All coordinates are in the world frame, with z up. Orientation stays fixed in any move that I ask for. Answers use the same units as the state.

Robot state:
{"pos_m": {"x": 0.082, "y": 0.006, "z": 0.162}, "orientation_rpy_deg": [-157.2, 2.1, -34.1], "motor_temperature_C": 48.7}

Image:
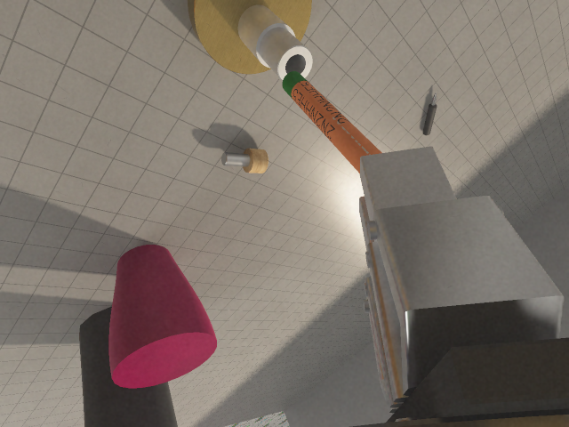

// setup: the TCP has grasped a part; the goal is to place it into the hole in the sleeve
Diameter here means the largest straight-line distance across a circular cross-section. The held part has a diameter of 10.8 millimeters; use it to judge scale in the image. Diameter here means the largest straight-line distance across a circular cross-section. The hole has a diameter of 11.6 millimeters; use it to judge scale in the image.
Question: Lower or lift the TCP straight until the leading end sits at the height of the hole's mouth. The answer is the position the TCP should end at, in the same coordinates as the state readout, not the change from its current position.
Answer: {"x": 0.082, "y": 0.006, "z": 0.151}
